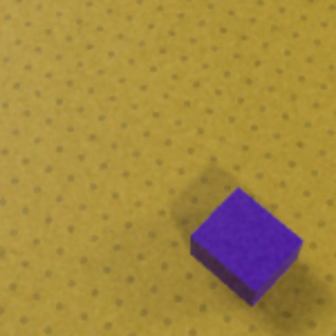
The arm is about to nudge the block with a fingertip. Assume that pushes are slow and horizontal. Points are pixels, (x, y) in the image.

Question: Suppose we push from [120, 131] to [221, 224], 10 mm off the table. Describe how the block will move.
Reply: It slides along with almost no turn.
